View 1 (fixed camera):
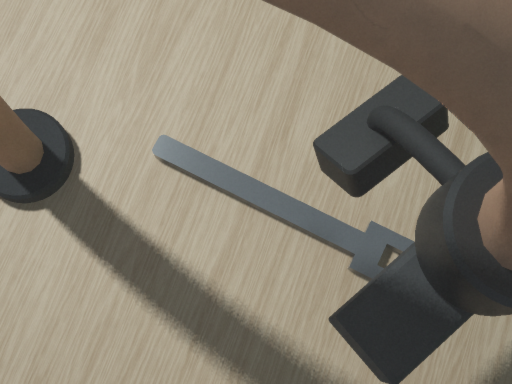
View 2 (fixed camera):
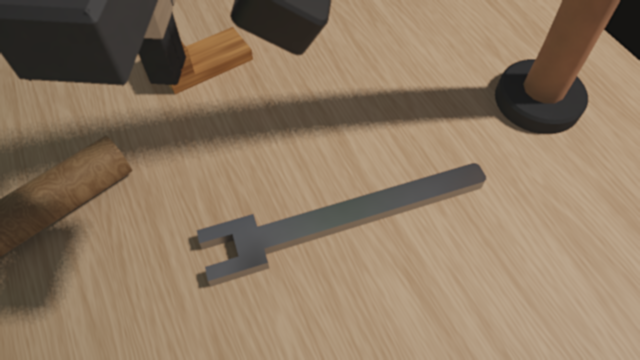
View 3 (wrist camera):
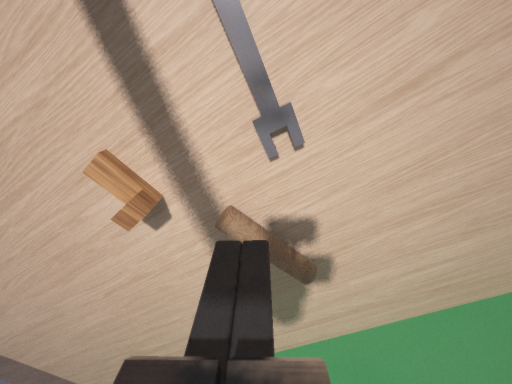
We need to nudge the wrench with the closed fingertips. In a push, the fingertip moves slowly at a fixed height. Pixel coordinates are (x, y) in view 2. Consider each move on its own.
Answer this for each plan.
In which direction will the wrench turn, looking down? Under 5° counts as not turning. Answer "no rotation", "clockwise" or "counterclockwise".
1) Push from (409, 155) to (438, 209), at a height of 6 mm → clockwise
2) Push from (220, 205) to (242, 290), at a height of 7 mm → counterclockwise
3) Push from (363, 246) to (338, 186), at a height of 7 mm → counterclockwise
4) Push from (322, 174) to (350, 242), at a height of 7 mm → clockwise
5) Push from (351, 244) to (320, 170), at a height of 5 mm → counterclockwise
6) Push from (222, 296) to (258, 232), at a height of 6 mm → clockwise
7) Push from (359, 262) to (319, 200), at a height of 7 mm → clockwise
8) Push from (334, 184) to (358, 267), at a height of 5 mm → clockwise
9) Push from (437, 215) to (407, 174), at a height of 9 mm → counterclockwise
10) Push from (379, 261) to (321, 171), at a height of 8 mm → counterclockwise
